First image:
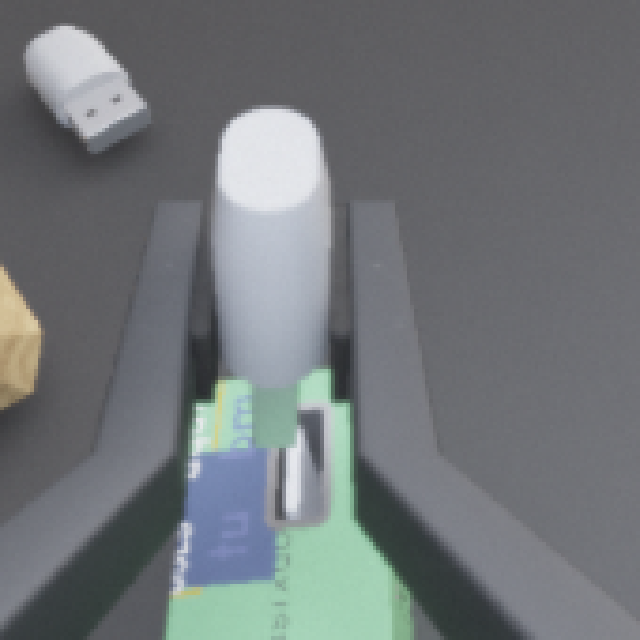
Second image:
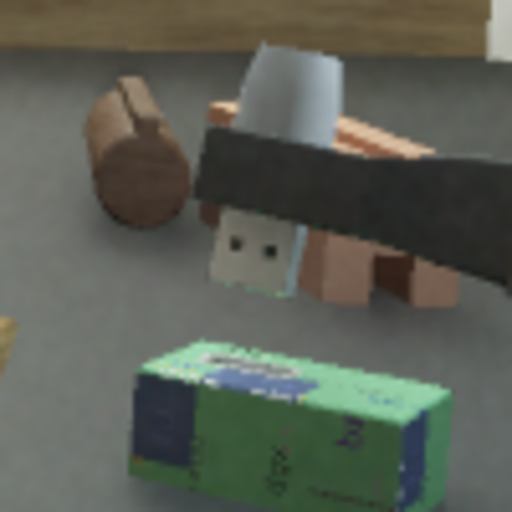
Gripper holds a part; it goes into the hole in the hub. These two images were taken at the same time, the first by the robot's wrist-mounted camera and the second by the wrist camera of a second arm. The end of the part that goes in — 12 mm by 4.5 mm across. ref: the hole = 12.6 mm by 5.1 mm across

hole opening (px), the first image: [300, 462]
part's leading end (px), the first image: [277, 394]
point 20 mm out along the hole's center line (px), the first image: [257, 341]
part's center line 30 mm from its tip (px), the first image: [270, 195]
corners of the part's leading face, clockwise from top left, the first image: [258, 343], [299, 343], [298, 449], [253, 449]
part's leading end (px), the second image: [250, 288]
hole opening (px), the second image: [248, 365]
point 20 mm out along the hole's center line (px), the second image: [259, 225]
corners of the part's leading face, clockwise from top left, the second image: [206, 278], [217, 280], [293, 299], [283, 297]
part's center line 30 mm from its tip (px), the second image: [293, 84]
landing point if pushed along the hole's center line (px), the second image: [244, 364]
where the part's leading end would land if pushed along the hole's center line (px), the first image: [299, 456]

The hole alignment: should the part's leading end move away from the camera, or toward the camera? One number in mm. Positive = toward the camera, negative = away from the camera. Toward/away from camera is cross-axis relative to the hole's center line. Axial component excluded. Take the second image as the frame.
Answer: 0.1

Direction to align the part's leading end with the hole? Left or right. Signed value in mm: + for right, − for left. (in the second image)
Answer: 0.7

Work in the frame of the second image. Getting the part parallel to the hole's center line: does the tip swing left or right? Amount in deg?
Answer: right, 8 degrees

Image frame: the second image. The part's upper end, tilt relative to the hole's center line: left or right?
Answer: right

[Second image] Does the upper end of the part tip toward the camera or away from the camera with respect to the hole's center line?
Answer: away
